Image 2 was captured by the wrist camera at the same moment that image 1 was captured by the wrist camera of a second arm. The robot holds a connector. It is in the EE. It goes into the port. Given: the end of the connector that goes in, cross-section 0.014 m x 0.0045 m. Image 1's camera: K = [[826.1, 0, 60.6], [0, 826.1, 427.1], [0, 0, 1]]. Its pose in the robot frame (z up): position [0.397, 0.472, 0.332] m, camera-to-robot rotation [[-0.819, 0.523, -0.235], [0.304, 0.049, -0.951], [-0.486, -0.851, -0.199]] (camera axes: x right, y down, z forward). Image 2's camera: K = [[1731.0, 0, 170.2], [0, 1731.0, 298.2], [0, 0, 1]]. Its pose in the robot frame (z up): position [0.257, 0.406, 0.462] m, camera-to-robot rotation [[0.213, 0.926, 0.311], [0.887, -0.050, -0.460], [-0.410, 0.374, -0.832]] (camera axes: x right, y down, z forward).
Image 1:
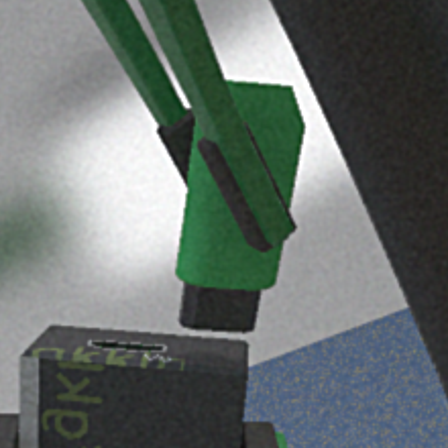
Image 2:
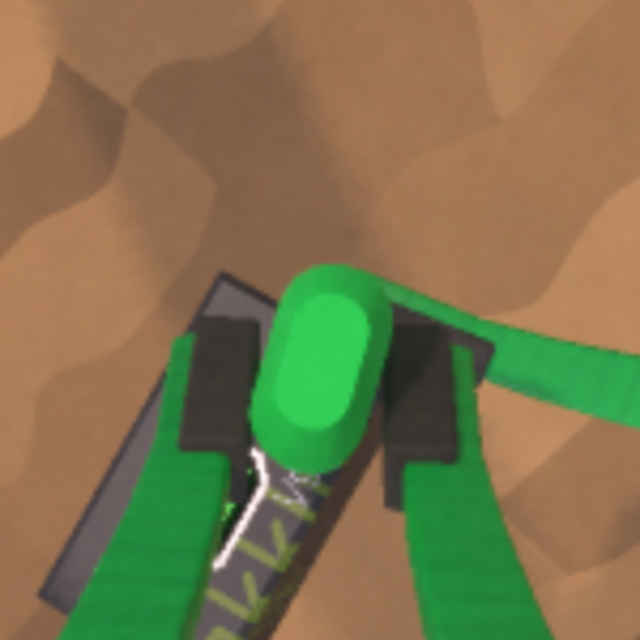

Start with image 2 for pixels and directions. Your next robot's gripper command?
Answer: Tilt the connector's tail end 5.0° left, pivoting on its tip. Roll it 13.7° clockwise, as seen from its tail end. Move the connector 11.7 mm left and 13.1 mm down in the image. Then push it straight in.
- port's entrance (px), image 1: (126, 346)
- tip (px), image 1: (216, 328)
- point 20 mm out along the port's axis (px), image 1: (132, 243)
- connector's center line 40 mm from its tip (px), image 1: (254, 98)
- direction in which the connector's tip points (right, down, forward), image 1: [-0.08, 0.90, 0.43]
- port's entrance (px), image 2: (221, 511)
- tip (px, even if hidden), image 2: (320, 392)
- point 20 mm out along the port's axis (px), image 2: (193, 517)
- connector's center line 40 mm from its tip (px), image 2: (321, 363)
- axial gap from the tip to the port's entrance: 6.0 mm
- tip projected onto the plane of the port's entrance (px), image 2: (325, 394)
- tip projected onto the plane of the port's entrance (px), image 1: (213, 359)

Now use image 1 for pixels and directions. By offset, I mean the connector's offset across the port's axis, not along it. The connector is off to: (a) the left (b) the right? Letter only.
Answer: b

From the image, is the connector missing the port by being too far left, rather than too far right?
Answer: No
